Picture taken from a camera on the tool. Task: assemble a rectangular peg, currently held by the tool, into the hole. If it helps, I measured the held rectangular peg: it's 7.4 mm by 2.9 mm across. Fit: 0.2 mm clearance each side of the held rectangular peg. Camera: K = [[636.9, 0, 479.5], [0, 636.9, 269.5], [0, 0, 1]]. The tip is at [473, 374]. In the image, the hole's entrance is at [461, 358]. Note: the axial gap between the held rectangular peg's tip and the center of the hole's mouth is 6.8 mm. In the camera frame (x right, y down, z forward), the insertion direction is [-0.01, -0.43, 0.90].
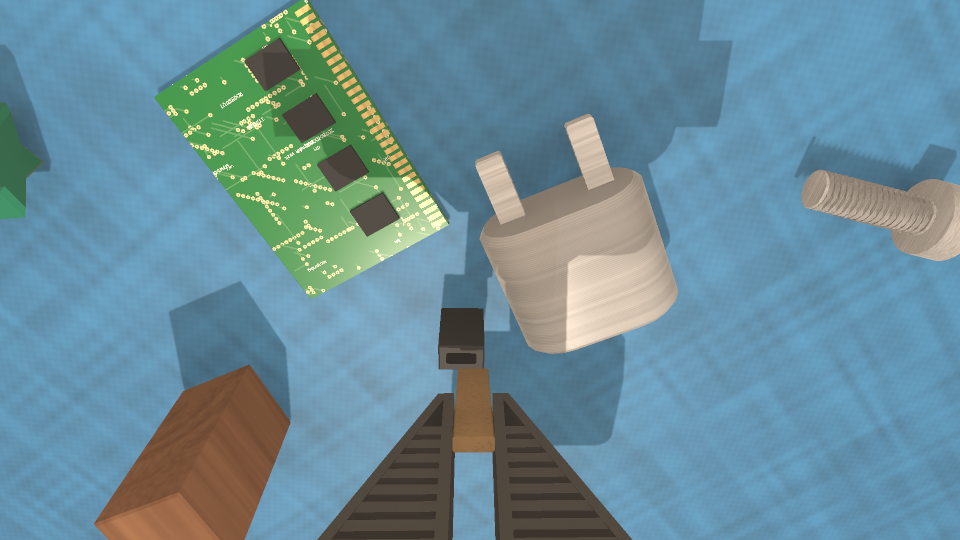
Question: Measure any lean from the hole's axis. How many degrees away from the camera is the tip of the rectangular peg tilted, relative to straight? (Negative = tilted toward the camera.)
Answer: 19°
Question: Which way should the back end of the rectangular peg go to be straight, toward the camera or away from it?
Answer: Away from the camera, by 19°.
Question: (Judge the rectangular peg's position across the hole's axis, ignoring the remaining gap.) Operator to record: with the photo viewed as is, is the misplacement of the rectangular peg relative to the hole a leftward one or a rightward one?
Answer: Rightward
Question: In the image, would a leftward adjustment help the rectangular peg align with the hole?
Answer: Yes
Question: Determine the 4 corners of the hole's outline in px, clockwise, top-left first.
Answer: [445, 353], [476, 353], [476, 364], [446, 363]
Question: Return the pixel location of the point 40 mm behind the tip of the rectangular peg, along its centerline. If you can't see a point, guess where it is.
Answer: [473, 436]
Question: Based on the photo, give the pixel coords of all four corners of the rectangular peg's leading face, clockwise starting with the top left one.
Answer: [457, 368], [488, 368], [488, 380], [457, 380]
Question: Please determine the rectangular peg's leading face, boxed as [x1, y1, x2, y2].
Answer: [457, 368, 488, 380]
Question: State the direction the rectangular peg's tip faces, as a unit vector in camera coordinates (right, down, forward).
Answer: [-0.01, -0.12, 0.99]
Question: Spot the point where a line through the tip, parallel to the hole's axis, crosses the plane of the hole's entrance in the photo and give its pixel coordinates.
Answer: [472, 358]
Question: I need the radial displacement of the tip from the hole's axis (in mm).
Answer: 2.9 mm
